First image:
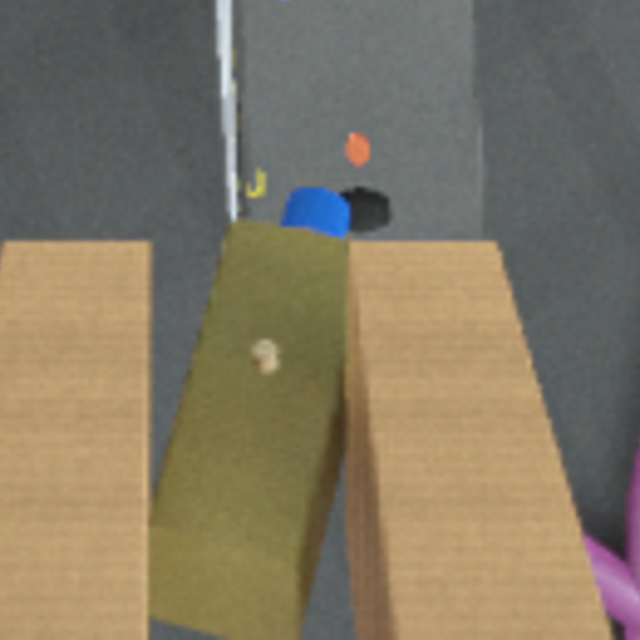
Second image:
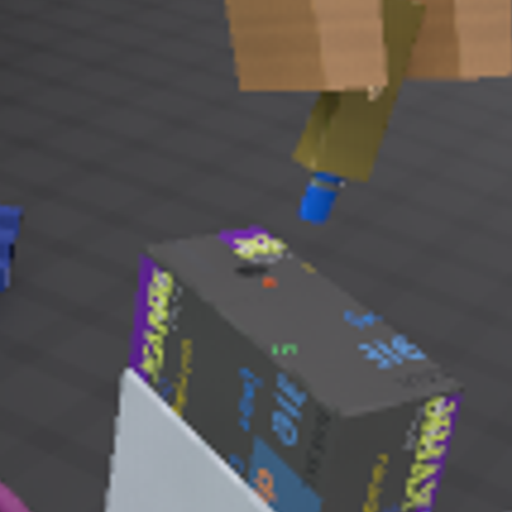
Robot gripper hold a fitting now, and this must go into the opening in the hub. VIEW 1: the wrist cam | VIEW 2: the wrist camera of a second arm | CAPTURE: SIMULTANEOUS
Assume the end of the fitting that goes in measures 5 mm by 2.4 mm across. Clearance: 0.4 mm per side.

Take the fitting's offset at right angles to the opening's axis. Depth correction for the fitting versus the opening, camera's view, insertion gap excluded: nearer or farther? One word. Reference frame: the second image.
farther
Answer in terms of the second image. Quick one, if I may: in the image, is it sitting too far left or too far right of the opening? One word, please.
right
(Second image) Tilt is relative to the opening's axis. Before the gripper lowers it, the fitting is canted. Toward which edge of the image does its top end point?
Right
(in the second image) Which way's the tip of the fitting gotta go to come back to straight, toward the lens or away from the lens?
Away
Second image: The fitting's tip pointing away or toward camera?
toward
